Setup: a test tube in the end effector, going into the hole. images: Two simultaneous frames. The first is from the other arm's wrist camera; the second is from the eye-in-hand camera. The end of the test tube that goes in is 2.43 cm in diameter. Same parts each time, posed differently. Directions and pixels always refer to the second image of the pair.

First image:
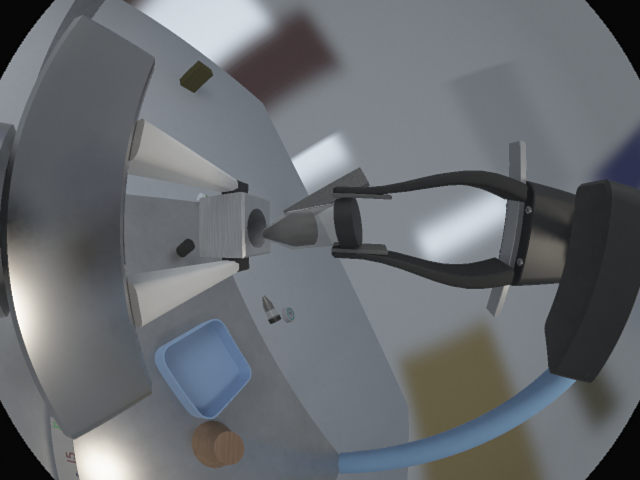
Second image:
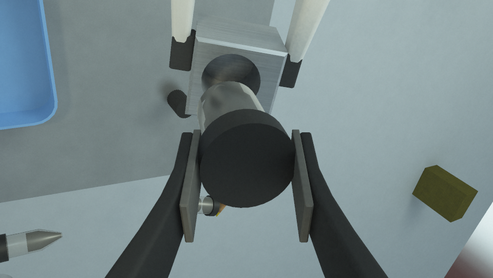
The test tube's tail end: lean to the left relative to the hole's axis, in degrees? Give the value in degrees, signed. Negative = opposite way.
-7
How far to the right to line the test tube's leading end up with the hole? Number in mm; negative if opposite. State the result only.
+4.8
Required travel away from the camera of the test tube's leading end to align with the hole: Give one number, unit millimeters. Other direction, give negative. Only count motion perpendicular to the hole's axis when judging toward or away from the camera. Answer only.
-2.4
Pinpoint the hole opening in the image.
[231, 82]
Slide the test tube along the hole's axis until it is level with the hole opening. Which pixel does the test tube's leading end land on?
[220, 88]
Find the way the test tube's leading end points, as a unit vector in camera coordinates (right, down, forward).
[-0.20, -0.47, 0.86]
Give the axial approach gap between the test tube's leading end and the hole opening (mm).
2.7

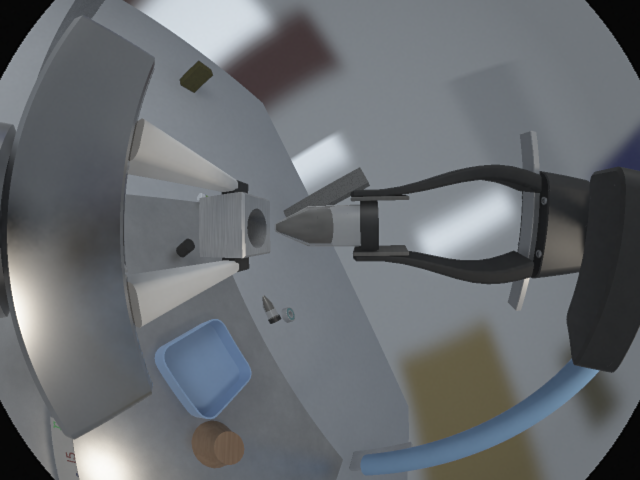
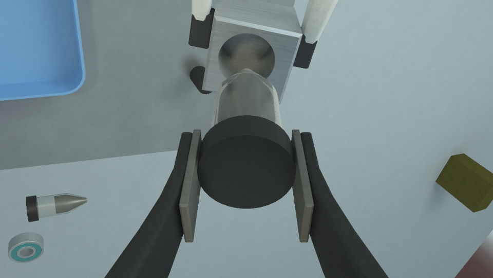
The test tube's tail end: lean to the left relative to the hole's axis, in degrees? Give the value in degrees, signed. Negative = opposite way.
0
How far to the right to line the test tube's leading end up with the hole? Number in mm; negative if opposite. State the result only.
0.0
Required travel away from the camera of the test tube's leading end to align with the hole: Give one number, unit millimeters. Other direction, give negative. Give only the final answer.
0.0
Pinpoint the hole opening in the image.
[246, 61]
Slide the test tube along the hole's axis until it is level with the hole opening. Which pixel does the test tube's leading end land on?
[246, 61]
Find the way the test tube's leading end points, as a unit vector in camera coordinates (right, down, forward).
[0.00, -0.60, 0.80]
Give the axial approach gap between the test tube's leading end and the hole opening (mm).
13.7

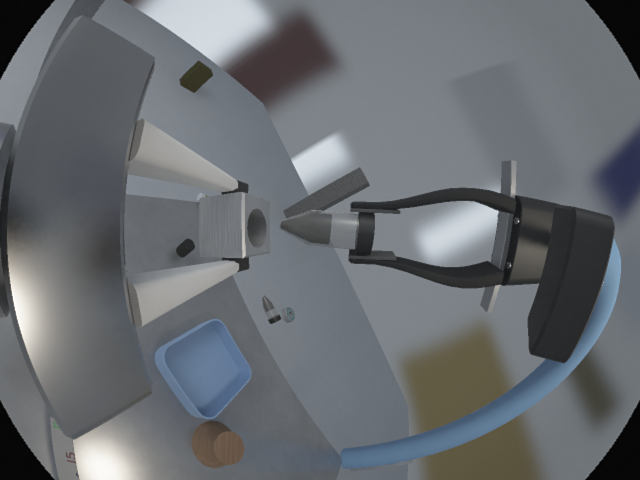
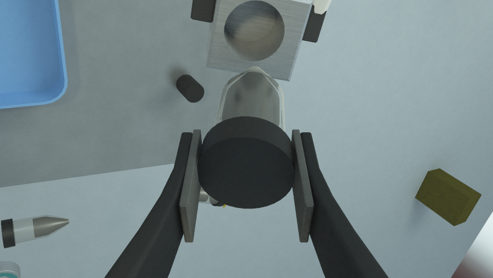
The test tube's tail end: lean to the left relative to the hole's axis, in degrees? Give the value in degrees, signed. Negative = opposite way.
+9
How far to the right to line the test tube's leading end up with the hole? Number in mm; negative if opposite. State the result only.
+4.3
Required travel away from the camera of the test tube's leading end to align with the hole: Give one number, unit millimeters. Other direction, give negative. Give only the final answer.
-13.5
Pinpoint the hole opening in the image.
[254, 32]
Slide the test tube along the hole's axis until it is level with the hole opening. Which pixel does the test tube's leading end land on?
[252, 63]
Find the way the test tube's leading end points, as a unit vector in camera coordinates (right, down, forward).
[0.06, -0.62, 0.78]
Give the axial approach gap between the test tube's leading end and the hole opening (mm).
10.6
